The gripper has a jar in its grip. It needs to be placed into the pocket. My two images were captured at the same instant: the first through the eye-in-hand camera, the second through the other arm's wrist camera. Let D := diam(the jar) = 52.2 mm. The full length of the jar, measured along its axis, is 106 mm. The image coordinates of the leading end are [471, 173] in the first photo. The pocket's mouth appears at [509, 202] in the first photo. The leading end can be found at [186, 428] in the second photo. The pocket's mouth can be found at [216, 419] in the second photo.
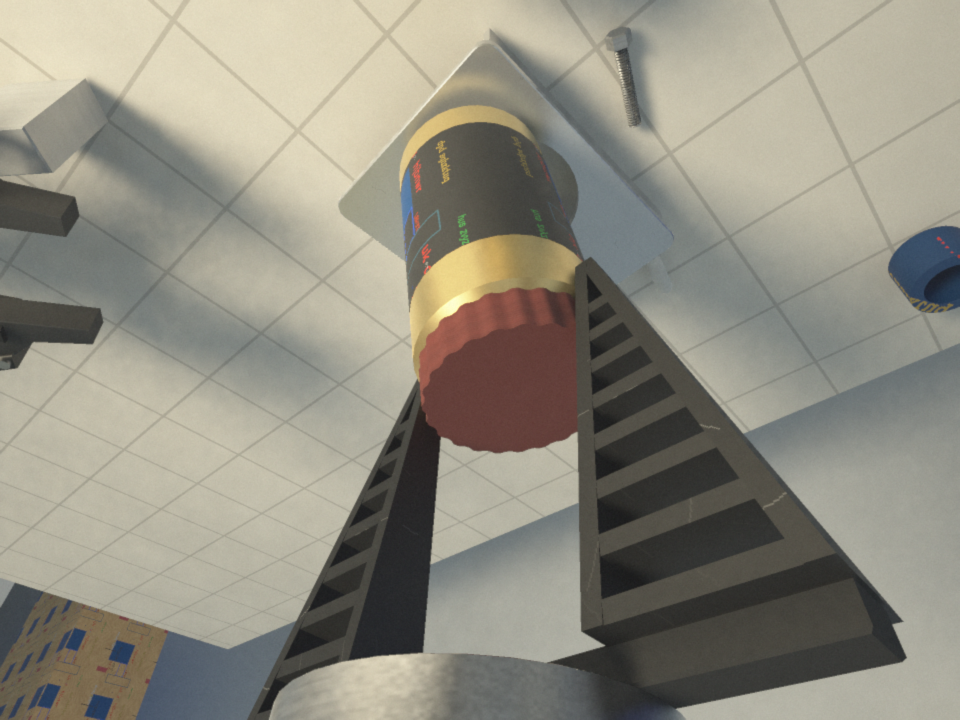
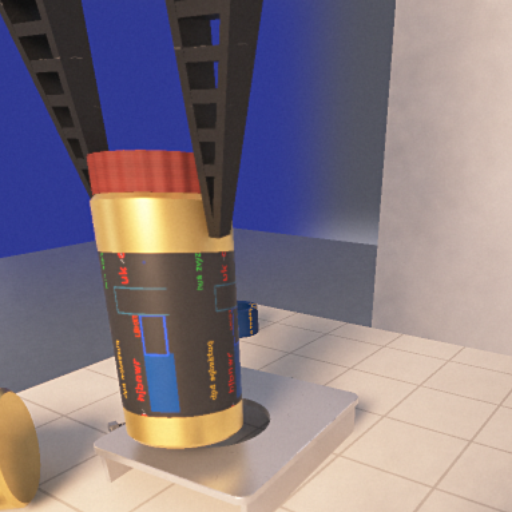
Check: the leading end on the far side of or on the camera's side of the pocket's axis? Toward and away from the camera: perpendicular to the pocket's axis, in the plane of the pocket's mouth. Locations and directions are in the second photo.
camera's side
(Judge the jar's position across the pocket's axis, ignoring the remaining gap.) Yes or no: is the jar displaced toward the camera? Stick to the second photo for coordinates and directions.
Yes
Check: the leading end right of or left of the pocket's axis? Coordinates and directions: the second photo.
left
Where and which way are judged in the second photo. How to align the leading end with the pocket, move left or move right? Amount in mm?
14.3 mm right
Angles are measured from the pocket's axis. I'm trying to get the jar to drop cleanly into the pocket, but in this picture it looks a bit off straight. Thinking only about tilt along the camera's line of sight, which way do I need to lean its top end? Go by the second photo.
Toward the camera
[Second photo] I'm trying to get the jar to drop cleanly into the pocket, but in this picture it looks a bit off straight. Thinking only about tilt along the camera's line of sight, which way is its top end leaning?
Away from the camera
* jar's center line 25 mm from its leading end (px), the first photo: [479, 212]
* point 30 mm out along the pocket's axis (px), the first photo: [511, 247]
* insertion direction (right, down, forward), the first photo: [0.02, -0.71, 0.70]
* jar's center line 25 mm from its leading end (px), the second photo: [180, 374]
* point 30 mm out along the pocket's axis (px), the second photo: [209, 361]
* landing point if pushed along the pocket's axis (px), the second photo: [188, 437]
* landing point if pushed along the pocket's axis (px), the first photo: [471, 167]
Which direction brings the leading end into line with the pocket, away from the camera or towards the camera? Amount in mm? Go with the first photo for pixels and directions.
14.9 mm away
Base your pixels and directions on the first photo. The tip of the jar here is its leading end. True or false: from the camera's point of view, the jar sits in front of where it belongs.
True
